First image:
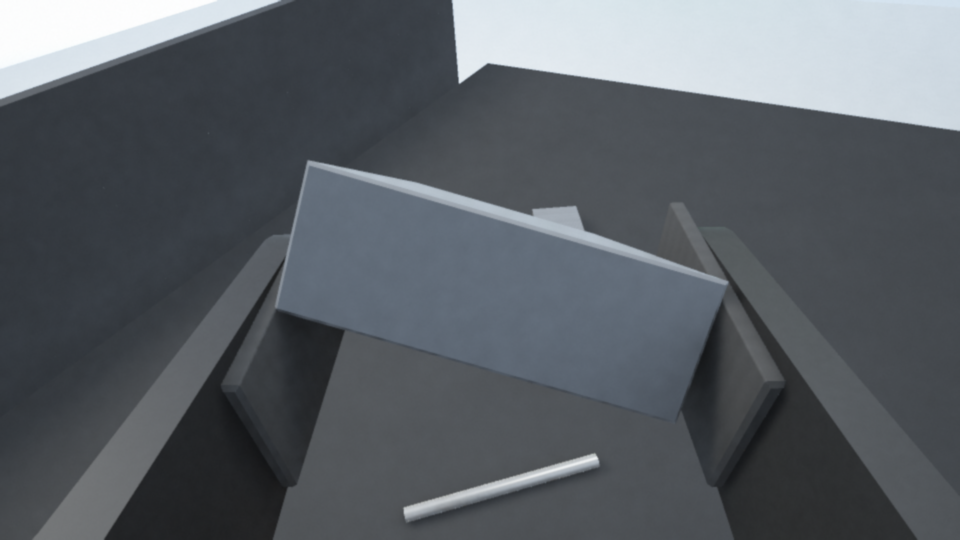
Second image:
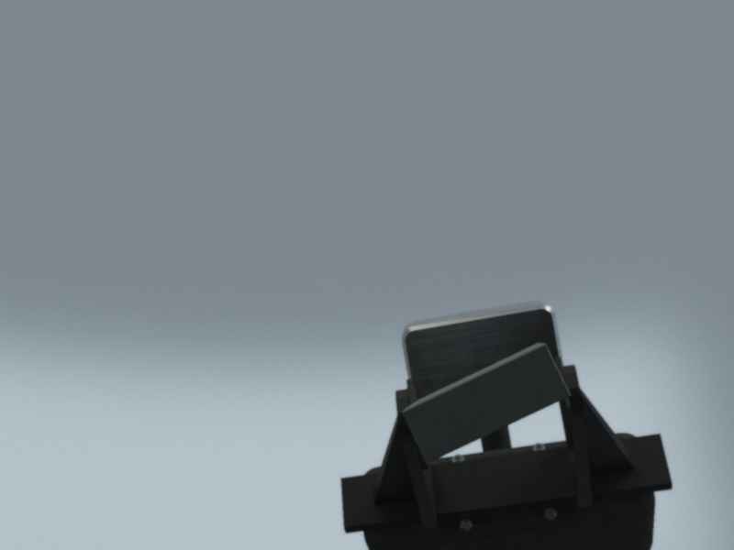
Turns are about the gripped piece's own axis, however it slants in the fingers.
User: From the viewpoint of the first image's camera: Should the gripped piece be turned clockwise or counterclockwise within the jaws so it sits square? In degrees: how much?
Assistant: 17° counterclockwise
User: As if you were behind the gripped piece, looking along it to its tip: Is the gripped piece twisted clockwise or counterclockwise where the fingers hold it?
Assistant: Clockwise
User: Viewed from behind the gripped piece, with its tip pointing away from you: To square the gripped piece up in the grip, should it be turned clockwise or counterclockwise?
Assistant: Counterclockwise
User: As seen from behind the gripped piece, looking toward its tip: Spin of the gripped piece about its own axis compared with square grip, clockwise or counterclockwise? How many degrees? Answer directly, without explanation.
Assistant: 17° clockwise
